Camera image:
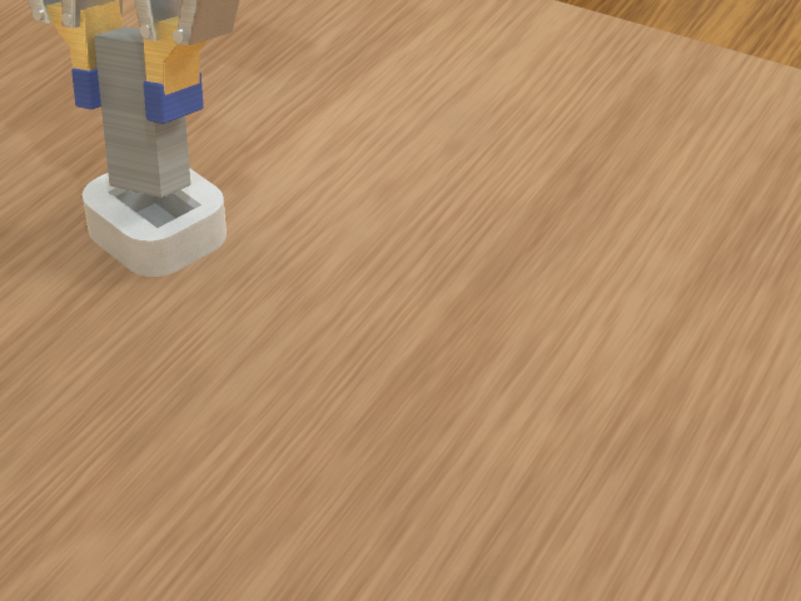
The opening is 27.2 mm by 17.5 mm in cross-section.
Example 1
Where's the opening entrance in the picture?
(154, 198)
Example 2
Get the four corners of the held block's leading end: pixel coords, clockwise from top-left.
(111, 186), (139, 174), (189, 185), (161, 197)
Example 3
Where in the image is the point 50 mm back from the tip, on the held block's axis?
(138, 56)
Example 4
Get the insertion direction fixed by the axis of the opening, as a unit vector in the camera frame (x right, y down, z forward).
[-0.01, 0.75, 0.66]
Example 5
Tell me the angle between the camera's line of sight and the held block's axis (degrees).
71 degrees
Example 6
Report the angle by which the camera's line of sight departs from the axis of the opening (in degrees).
53 degrees
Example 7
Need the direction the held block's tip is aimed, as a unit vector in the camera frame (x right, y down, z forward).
[0.02, 0.91, 0.41]
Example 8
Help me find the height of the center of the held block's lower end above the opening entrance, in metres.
0.0066 m
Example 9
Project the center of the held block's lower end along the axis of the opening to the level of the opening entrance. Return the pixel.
(152, 200)
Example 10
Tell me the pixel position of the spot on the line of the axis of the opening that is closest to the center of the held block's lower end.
(152, 184)
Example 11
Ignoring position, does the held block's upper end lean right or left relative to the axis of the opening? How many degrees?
right, 2 degrees
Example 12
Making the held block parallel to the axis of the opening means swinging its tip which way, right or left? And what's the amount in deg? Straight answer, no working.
right, 2 degrees
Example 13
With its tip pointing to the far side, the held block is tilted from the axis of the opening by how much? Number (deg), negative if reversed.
-17
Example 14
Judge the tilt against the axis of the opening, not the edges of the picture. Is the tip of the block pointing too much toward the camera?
Yes
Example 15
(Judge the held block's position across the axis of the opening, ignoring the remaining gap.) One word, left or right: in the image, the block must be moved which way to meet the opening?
right
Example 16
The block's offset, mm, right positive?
-0.9 mm
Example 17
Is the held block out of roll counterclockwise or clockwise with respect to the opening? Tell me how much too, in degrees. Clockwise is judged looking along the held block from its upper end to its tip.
counterclockwise, 13 degrees
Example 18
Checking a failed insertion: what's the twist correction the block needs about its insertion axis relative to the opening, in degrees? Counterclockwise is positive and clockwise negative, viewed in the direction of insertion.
-13°
